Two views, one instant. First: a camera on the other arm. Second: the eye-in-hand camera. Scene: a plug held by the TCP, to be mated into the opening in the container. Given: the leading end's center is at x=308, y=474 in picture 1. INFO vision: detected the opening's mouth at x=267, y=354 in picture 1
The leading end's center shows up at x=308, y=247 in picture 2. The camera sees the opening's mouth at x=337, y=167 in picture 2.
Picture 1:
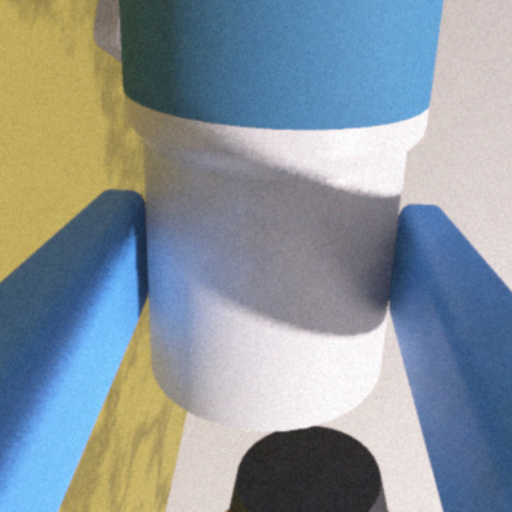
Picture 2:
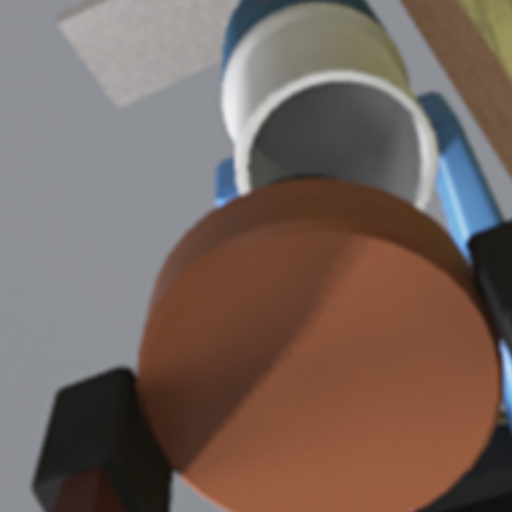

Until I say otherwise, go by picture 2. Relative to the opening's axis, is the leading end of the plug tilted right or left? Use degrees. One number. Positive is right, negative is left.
2.9
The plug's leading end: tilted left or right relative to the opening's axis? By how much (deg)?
right, 2.9°
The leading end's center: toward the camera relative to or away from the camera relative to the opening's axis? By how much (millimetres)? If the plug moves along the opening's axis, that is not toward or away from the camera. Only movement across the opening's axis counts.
away, 1.8 mm
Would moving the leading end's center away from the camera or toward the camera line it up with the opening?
toward
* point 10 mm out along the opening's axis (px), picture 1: x=264, y=407
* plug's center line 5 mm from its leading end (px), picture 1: x=308, y=497
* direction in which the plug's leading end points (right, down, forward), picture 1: [0.01, -0.93, -0.37]
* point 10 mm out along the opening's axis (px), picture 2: x=345, y=191
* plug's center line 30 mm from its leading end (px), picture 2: x=318, y=367
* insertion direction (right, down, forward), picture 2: [-0.01, -0.31, 0.95]
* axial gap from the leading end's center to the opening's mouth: 22.3 mm
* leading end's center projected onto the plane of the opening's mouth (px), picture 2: x=296, y=187
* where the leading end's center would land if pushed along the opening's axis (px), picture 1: x=317, y=360
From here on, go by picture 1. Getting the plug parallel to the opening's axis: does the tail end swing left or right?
left
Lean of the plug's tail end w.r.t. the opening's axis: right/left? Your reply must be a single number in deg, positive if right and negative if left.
3.0
